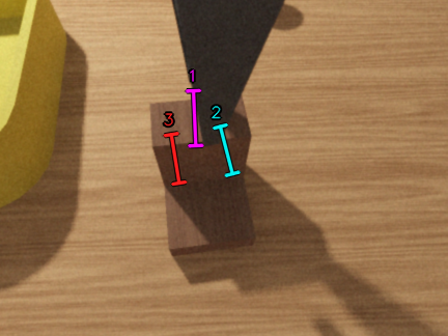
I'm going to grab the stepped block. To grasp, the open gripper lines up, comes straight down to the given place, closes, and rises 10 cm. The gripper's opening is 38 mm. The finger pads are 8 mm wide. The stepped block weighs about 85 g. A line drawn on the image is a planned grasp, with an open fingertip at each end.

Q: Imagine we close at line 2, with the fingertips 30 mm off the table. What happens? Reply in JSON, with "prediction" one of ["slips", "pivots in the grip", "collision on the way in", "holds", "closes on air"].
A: {"prediction": "holds"}
